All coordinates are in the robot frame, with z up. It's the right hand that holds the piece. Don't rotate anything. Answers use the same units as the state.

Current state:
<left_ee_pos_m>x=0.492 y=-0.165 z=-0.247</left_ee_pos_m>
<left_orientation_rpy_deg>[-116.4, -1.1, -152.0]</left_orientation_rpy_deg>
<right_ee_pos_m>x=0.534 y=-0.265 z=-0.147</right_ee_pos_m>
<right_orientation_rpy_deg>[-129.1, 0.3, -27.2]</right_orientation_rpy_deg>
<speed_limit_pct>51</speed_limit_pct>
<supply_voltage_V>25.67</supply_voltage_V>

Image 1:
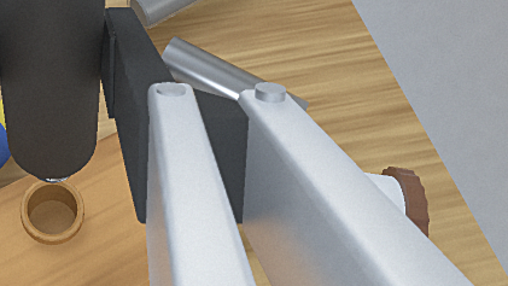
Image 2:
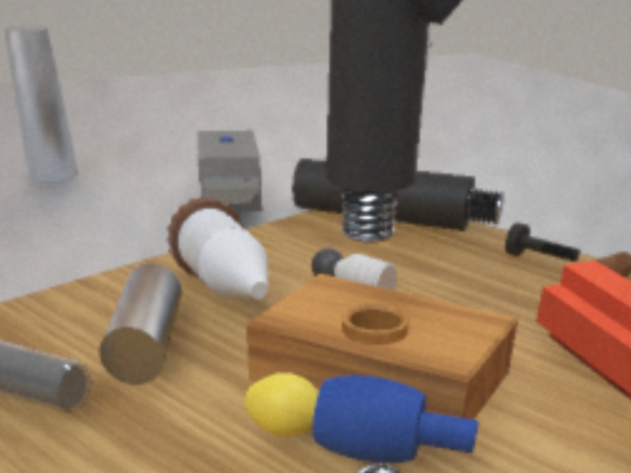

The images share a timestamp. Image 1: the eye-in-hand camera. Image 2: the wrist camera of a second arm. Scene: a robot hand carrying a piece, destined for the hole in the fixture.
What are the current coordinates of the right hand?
x=0.534 y=-0.265 z=-0.147
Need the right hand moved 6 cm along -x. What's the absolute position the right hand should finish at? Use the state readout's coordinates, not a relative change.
x=0.474 y=-0.265 z=-0.147
